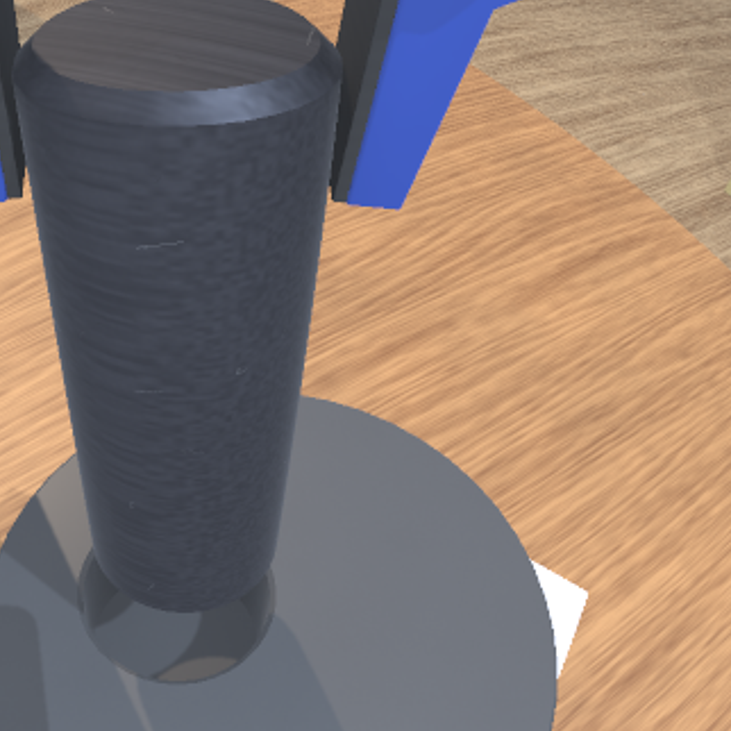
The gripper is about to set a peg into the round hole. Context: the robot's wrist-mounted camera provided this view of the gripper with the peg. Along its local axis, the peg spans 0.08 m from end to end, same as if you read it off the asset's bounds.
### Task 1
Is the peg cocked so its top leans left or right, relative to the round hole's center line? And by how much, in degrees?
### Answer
1° left
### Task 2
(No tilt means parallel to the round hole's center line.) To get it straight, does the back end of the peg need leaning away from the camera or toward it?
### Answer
Toward the camera
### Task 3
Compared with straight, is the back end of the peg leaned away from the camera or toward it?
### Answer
Away from the camera
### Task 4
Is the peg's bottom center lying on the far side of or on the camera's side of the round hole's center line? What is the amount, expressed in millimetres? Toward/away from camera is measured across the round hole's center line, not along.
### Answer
0.6 mm to the far side
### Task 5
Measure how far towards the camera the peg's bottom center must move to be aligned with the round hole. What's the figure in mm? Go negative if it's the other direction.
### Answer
0.6
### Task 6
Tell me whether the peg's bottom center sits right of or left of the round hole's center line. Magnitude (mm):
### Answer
1.1 mm right
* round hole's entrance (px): (176, 590)
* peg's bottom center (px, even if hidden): (184, 538)
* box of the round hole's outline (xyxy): [83, 510, 270, 678]
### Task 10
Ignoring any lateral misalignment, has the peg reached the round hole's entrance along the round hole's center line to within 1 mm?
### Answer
no
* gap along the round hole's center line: 16.9 mm
